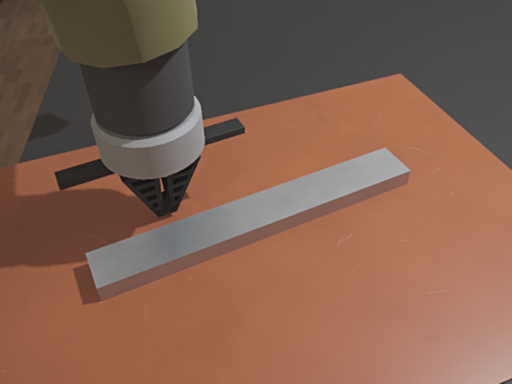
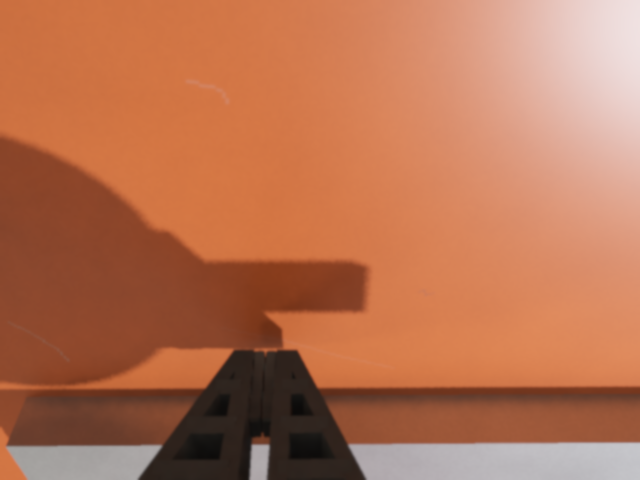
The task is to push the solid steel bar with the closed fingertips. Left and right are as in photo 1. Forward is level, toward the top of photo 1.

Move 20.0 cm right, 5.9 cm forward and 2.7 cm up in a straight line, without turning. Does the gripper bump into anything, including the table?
No
